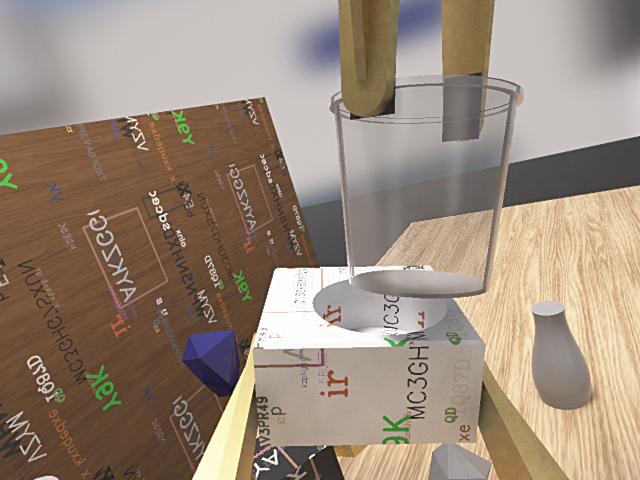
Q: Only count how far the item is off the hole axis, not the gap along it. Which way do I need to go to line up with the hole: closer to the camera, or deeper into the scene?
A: Deeper into the scene.

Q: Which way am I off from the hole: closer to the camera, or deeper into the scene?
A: Closer to the camera.

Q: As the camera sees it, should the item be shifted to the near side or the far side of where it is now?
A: the far side

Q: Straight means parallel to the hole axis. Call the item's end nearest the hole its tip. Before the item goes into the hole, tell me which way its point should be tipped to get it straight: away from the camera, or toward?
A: Away

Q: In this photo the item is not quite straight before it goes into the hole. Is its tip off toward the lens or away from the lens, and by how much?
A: Toward the lens, 12°

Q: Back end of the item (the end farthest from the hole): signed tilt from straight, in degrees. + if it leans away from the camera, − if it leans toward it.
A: 12°

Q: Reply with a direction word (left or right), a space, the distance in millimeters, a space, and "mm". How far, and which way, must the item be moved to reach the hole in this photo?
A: left 13 mm

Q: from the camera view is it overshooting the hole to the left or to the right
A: to the right
